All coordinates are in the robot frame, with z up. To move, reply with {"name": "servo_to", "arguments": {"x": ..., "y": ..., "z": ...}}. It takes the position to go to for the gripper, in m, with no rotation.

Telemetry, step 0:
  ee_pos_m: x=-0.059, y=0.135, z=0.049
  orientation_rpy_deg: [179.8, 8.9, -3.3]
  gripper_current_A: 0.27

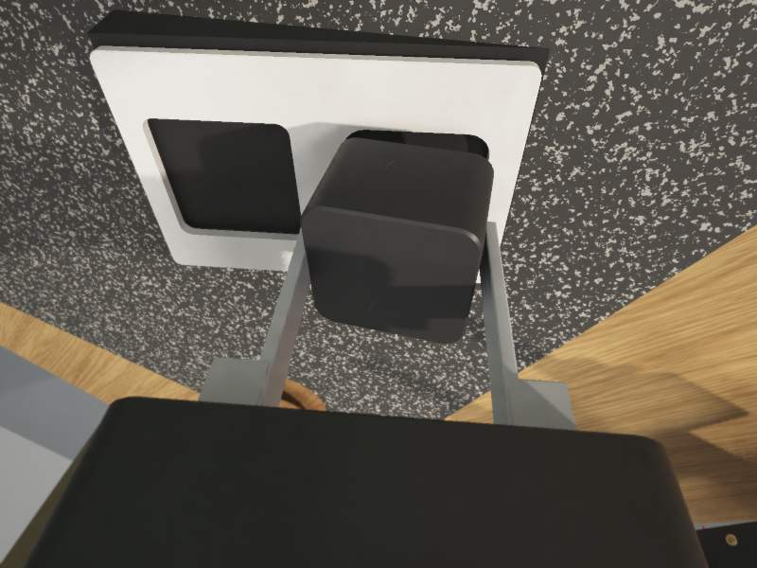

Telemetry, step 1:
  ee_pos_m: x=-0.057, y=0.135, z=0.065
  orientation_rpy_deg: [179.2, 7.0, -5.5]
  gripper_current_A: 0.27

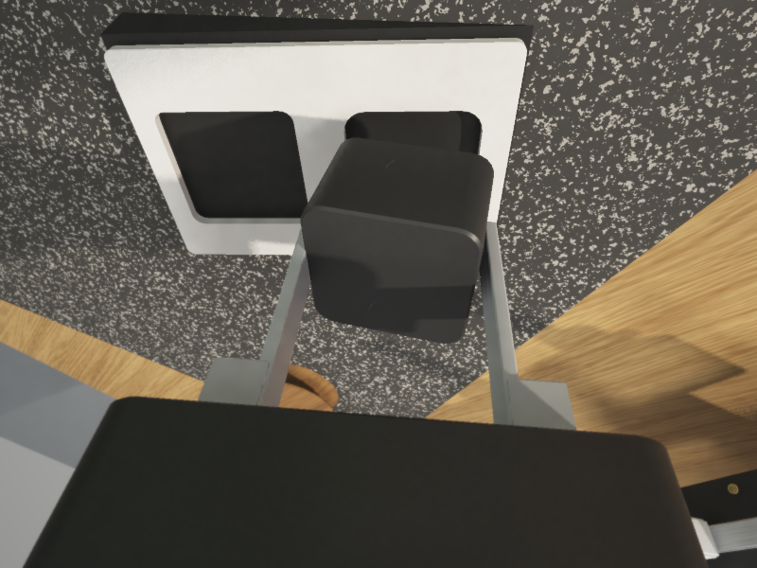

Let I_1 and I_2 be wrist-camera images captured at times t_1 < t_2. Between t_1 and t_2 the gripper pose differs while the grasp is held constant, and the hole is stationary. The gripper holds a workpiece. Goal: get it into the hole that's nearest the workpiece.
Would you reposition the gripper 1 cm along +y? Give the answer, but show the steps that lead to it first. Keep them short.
Now at x=-0.057, y=0.135, z=0.065
Move by x=0.000, y=0.010, z=0.000
x: -0.057 + 0.000 = -0.057
y: 0.135 + 0.010 = 0.145
z: 0.065 + 0.000 = 0.065
Answer: {"name": "servo_to", "arguments": {"x": -0.057, "y": 0.145, "z": 0.065}}
